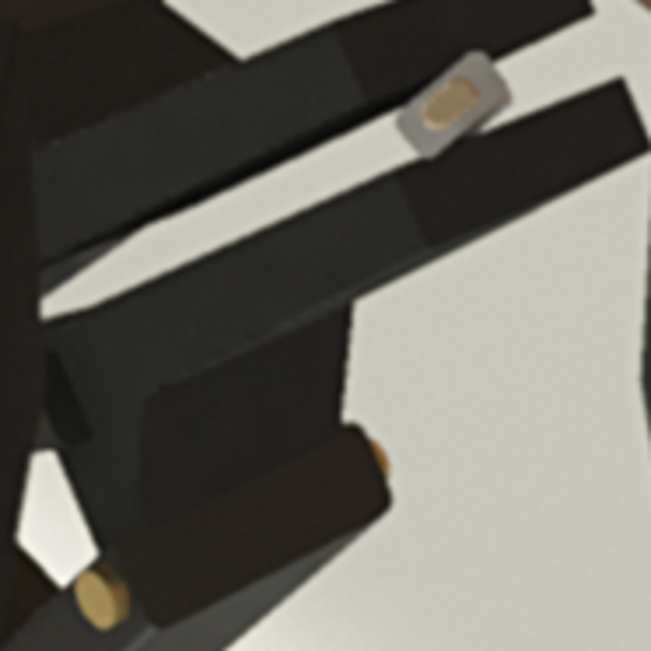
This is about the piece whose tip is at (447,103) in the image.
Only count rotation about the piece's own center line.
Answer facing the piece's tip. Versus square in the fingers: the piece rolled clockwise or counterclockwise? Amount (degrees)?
Counterclockwise, 17°

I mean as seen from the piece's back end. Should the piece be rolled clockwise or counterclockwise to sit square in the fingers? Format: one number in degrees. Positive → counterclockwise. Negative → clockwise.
17

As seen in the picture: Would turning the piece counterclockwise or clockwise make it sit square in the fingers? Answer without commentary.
Clockwise

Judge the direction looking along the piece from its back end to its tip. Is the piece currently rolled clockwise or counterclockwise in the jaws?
Clockwise
